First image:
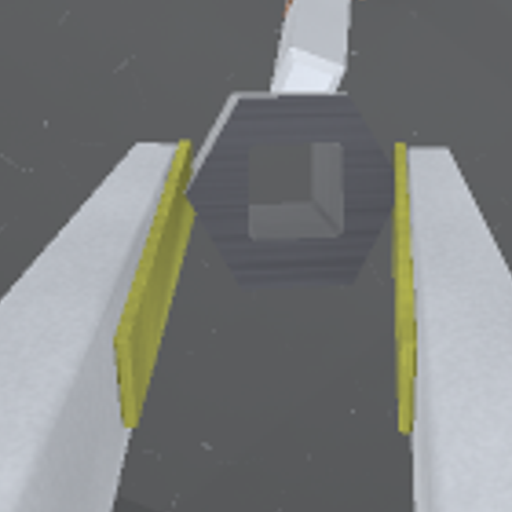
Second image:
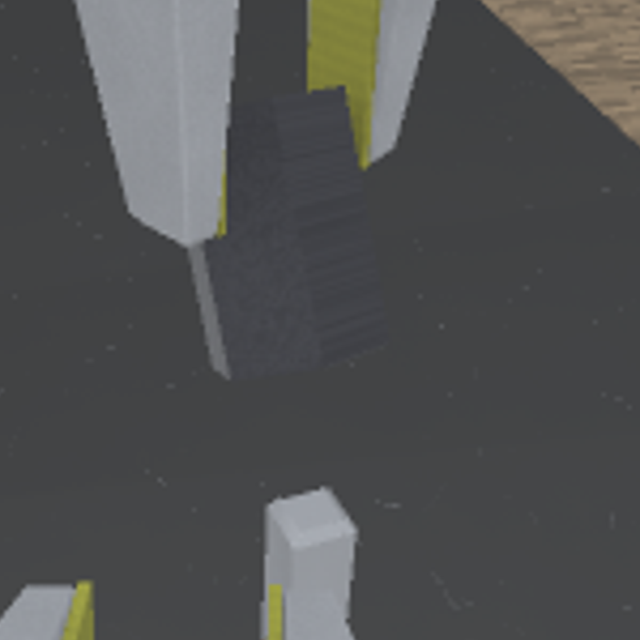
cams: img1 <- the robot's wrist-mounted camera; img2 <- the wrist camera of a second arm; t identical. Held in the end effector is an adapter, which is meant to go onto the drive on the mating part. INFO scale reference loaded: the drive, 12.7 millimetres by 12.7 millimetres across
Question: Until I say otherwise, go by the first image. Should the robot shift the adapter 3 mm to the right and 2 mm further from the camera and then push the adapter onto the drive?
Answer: No. Tilt the adapter's rear end 5 deg to the left and 30 deg further from the camera, pivoting on its leading end. Turn it 22 deg clockwise, as seen from its rear end. Then make that move, and guide it straight on.
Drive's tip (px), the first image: (306, 85)
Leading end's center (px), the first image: (276, 166)
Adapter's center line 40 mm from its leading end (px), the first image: (295, 190)
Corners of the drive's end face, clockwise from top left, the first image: (292, 56), (339, 74), (320, 114), (274, 97)
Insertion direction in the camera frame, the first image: [0.02, -0.42, 0.91]
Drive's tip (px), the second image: (312, 509)
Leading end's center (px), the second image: (299, 357)
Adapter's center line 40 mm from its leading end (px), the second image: (251, 109)
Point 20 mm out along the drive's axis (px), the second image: (318, 425)
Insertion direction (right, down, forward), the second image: [-0.03, 0.77, 0.64]
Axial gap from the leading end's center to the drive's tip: 35 mm
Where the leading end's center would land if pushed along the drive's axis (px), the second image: (290, 510)
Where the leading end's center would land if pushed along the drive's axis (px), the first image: (292, 74)
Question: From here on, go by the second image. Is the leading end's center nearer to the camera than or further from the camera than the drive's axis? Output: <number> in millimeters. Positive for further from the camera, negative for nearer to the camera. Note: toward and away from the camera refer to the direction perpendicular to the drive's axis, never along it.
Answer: -1
